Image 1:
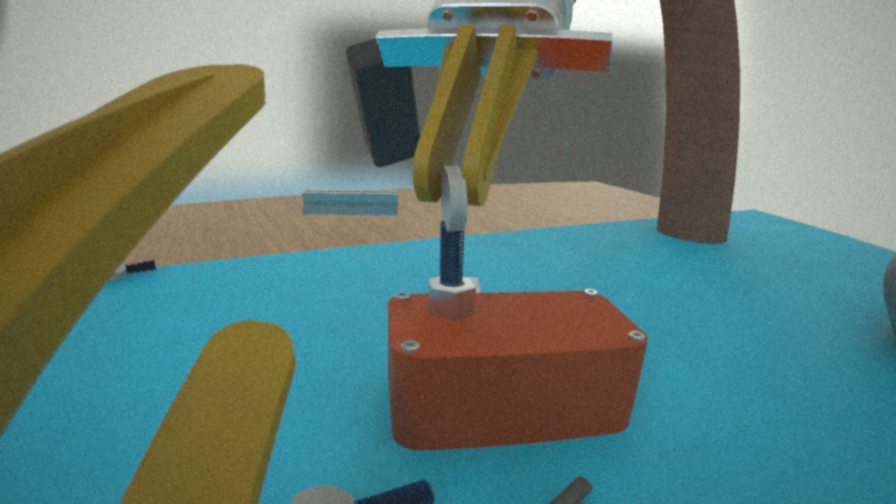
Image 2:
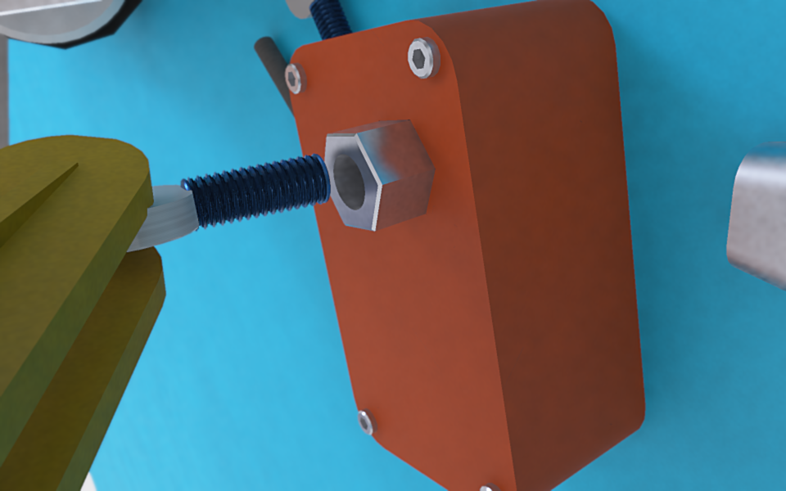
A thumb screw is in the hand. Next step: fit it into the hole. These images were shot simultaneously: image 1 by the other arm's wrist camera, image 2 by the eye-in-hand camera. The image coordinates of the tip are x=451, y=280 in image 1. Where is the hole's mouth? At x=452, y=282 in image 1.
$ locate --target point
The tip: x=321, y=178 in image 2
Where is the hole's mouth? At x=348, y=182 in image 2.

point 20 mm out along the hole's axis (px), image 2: x=226, y=218
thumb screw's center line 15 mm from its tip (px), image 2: x=226, y=197
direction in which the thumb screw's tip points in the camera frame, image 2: [0.89, -0.23, 0.40]
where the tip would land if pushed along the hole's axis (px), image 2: x=334, y=174
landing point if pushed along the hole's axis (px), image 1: x=450, y=286
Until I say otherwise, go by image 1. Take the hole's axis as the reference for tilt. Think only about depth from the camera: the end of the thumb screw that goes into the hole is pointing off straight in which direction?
Away from the camera
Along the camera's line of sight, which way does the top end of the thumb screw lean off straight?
Toward the camera
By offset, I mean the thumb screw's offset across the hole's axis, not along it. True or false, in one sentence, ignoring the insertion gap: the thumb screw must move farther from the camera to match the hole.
True, it must move farther from the camera.
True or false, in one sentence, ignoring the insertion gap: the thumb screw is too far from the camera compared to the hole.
False, it is not too far from the camera.
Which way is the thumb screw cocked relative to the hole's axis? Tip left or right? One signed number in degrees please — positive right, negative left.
1
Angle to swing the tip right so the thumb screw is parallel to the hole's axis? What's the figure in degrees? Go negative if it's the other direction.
-1
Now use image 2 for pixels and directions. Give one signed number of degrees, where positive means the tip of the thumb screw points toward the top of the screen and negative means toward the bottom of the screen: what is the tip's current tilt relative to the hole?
-4
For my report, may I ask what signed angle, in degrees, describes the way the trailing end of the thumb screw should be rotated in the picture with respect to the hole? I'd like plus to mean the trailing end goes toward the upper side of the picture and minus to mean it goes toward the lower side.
-4°
